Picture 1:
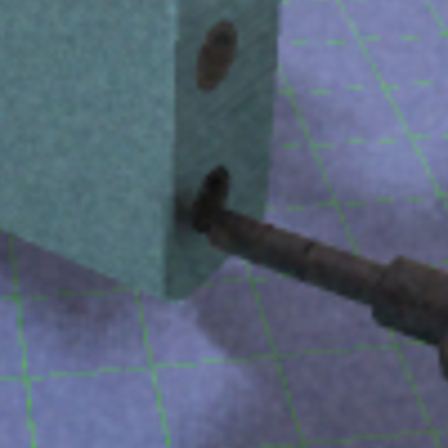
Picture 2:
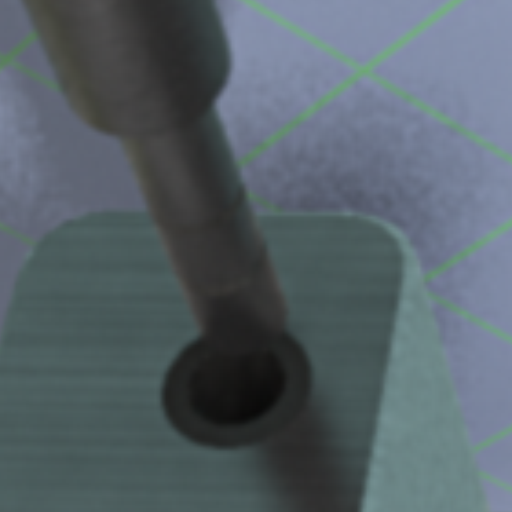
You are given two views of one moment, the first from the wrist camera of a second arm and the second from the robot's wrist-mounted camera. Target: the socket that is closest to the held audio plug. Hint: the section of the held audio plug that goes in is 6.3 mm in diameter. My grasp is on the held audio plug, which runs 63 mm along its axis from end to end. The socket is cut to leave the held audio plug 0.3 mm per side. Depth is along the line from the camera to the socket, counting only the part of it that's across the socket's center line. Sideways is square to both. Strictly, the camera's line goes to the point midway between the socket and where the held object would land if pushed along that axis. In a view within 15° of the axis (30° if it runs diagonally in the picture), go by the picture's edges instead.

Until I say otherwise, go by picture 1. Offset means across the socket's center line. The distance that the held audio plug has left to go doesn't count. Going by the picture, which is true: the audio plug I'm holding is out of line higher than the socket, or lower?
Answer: lower

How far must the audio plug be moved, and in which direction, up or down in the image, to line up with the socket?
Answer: 3.5 mm up

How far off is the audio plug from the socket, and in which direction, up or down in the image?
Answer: 3.5 mm down

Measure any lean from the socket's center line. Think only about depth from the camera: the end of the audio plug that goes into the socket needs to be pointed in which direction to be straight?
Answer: Toward the camera

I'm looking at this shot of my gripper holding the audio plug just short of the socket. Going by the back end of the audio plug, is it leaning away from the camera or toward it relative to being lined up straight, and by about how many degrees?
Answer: Toward the camera, 5°

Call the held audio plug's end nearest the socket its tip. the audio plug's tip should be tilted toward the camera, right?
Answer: yes

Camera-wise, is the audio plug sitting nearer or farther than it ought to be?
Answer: farther

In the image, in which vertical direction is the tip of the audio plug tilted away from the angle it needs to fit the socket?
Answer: Down

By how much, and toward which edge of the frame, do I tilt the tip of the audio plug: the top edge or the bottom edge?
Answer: 2° toward the top edge

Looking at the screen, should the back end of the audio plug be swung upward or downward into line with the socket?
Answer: downward
